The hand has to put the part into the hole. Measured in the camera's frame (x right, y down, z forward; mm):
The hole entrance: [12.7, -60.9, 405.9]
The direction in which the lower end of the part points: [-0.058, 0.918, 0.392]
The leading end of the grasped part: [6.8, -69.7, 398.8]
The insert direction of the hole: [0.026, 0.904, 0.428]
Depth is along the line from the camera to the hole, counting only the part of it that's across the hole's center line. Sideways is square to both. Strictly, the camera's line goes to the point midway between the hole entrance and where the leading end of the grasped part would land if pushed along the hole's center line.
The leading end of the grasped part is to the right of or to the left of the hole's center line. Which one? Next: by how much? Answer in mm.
6 mm left
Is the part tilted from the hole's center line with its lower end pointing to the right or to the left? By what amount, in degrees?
5° left
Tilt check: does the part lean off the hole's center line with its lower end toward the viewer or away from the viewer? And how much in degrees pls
2° toward
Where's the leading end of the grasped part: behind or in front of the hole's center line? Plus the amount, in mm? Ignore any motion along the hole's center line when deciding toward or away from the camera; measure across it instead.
3 mm in front
